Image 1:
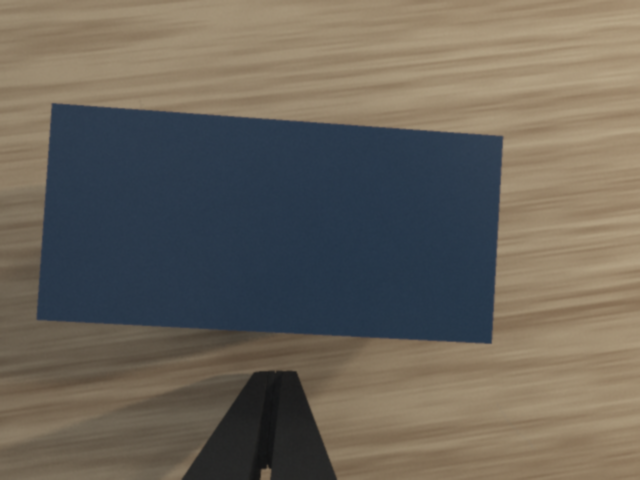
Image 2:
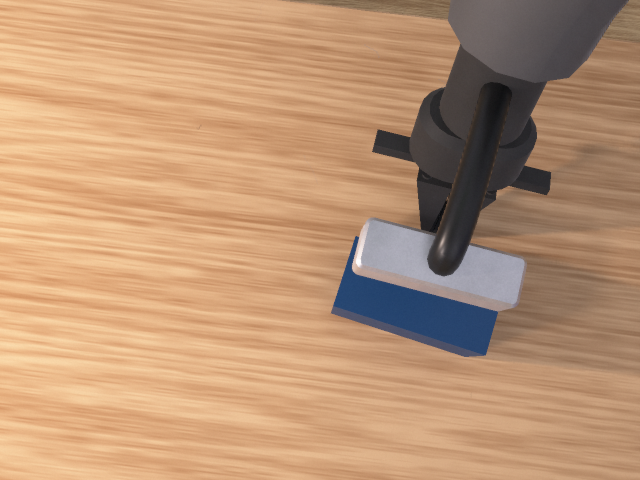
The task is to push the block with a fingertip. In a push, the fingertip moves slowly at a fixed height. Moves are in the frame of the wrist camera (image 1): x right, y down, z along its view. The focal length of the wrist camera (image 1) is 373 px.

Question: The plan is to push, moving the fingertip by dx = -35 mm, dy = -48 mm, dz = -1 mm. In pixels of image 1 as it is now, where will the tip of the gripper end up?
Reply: (166, 229)

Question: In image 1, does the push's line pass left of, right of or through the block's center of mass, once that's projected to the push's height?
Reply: Left of it

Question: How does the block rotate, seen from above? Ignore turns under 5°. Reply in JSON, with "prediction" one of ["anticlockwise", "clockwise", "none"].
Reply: {"prediction": "clockwise"}
